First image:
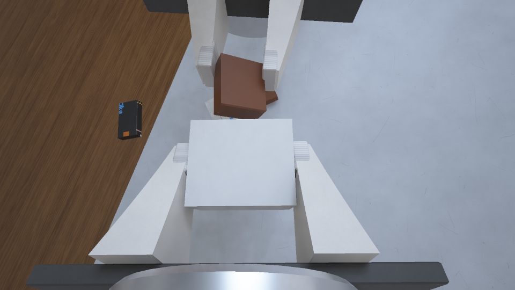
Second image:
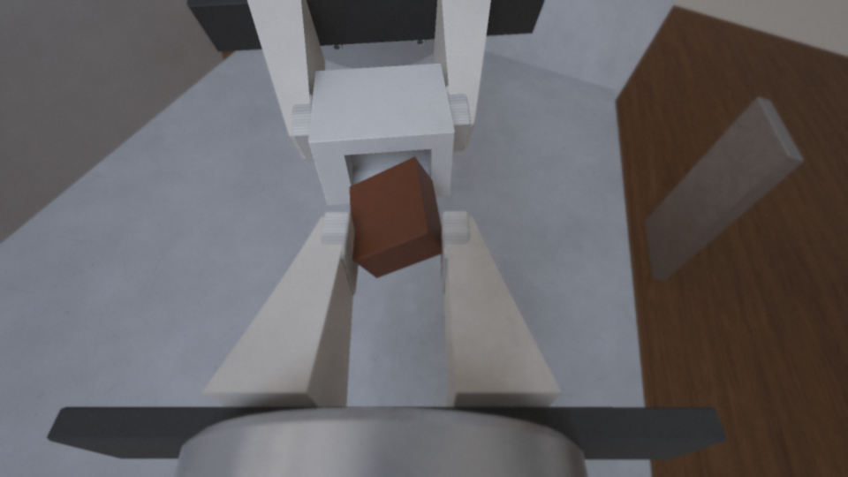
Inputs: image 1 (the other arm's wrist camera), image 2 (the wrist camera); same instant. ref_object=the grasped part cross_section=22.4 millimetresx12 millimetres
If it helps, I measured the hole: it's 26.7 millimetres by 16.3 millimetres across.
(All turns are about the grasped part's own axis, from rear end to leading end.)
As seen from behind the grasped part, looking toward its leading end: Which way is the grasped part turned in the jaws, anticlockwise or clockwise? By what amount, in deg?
26° anticlockwise
